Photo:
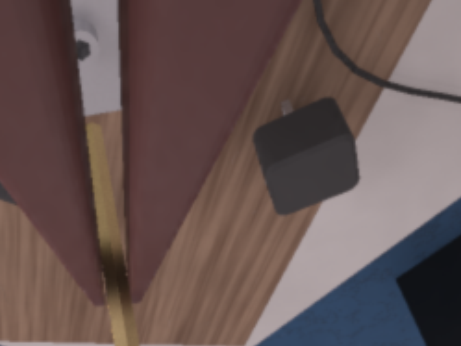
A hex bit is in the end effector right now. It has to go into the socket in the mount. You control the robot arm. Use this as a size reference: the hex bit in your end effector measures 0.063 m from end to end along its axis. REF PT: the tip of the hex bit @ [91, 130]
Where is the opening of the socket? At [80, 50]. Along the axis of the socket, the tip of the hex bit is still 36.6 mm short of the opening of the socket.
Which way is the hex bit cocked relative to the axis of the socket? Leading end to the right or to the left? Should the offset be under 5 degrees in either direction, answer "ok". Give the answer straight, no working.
ok
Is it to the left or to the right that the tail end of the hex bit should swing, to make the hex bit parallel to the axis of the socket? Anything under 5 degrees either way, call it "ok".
ok
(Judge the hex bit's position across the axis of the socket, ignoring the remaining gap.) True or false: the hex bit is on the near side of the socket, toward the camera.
True
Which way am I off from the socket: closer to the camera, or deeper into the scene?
Closer to the camera.
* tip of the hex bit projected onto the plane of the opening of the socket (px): [83, 44]
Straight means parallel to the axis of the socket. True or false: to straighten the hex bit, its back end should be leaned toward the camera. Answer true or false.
true
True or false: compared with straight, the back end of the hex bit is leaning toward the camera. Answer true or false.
false
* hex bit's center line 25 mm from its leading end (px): [105, 214]
